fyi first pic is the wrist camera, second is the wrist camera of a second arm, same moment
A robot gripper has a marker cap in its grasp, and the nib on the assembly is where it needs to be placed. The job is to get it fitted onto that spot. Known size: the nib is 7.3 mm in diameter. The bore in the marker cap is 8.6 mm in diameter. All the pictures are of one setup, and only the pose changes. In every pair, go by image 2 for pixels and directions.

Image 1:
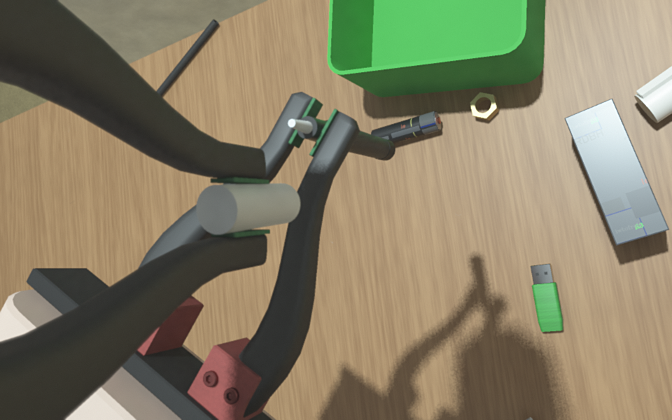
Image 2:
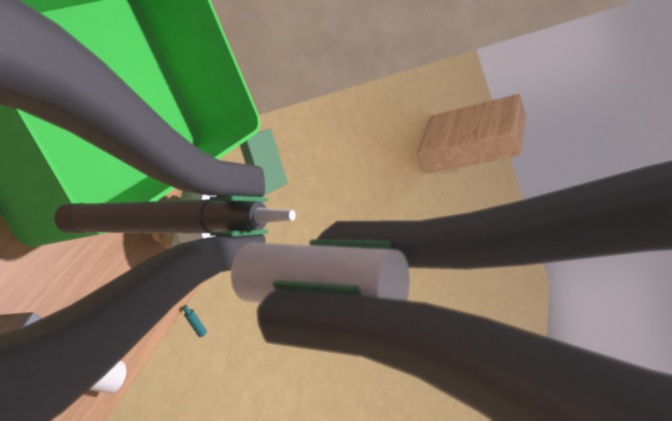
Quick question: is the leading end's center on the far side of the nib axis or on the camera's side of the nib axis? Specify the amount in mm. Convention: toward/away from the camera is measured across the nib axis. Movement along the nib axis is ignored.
18.7 mm to the camera's side

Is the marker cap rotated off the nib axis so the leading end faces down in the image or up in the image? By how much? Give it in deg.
1 degree up
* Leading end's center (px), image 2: [250, 271]
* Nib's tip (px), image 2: [292, 215]
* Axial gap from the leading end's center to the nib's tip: 4.4 mm

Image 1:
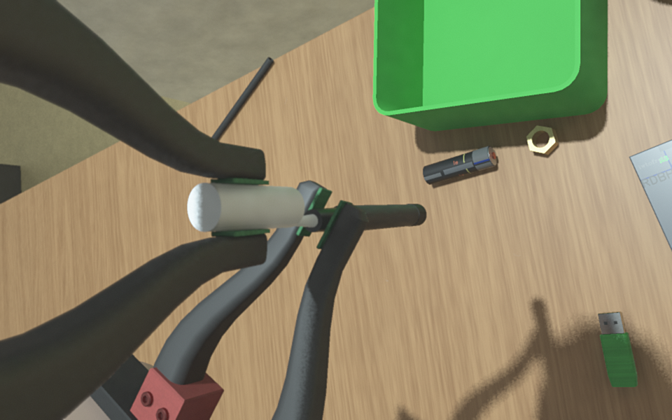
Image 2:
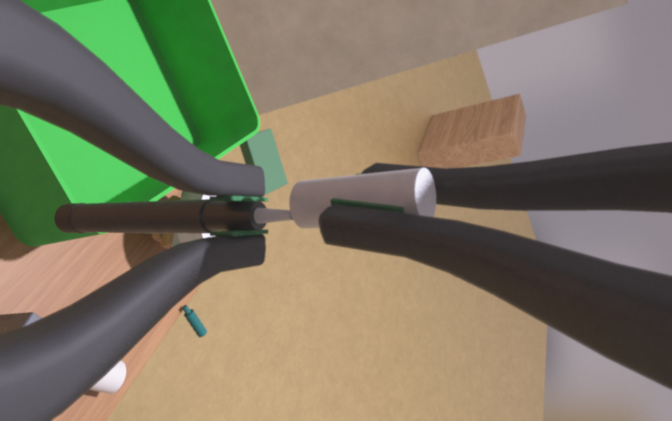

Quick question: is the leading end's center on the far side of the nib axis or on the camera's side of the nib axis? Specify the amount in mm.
3.2 mm to the far side

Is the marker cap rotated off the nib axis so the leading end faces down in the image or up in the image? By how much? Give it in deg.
2 degrees down
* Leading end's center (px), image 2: [302, 204]
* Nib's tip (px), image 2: [292, 215]
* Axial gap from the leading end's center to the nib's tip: 0.6 mm

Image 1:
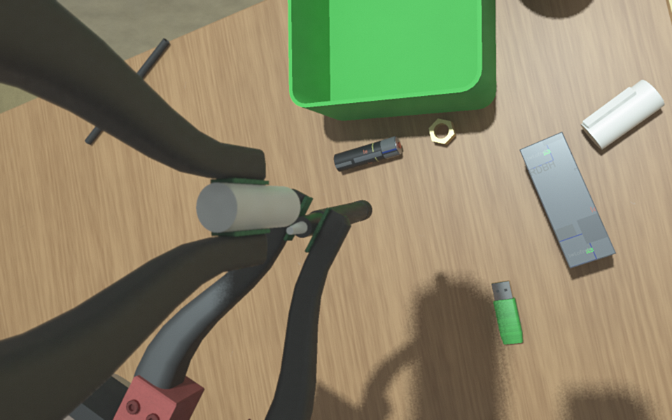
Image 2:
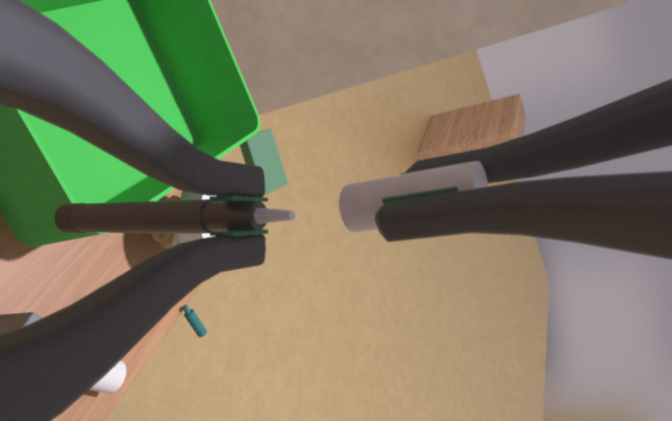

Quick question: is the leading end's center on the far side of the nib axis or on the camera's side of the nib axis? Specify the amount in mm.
7.9 mm to the far side

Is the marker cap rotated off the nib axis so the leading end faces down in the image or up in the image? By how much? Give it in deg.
7 degrees down
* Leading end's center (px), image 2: [350, 208]
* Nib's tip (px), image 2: [292, 215]
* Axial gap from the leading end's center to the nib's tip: 10.1 mm

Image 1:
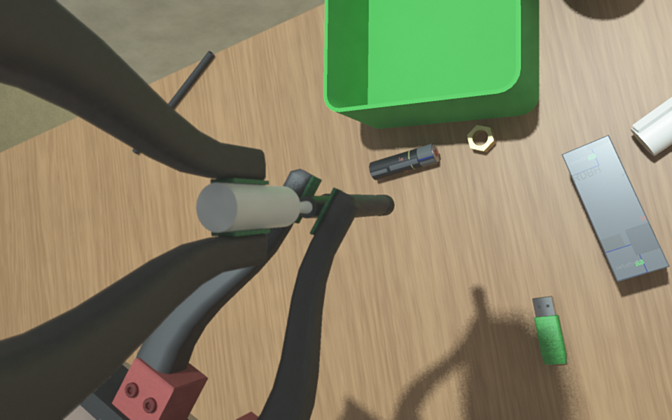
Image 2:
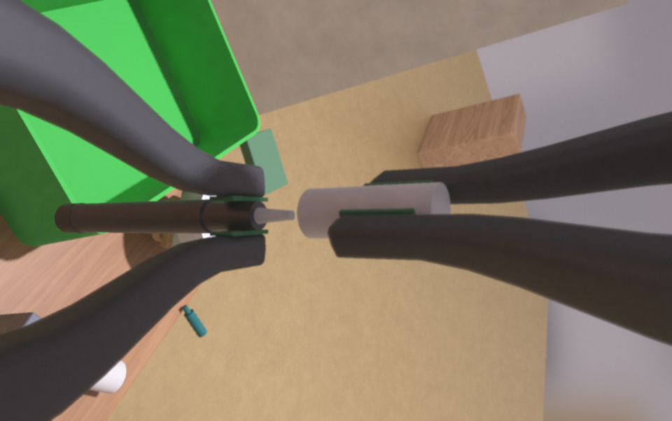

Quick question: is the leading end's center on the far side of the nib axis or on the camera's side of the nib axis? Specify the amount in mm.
0.3 mm to the far side

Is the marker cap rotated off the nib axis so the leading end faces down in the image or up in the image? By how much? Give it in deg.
0 degrees
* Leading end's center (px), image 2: [310, 213]
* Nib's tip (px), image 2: [292, 215]
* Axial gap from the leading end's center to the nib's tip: 4.6 mm

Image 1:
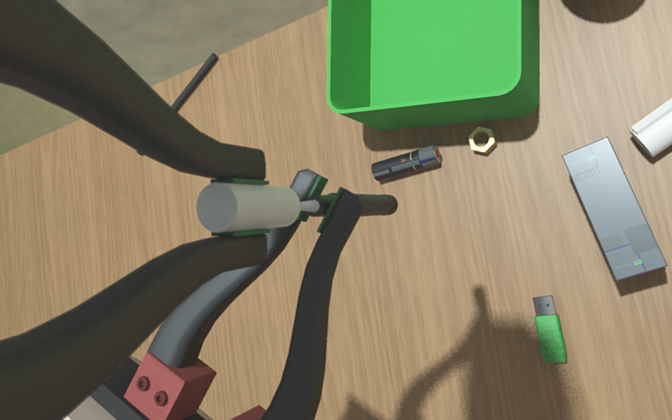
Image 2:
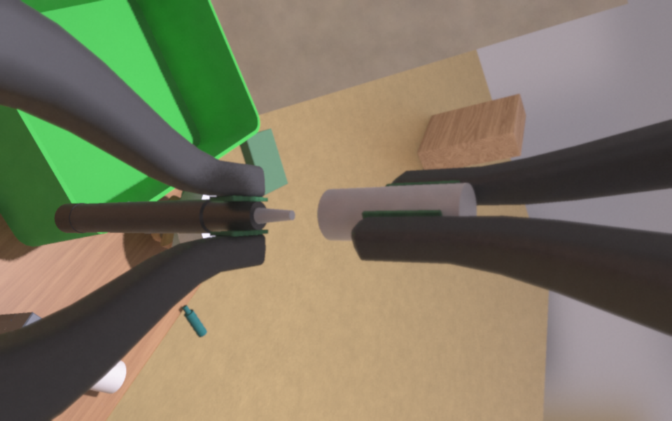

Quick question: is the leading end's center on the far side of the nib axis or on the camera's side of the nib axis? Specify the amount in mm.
0.0 mm

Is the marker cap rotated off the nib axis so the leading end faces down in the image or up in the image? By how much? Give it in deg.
0 degrees
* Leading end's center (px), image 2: [330, 214]
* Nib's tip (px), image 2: [292, 215]
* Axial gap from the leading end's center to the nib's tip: 9.7 mm
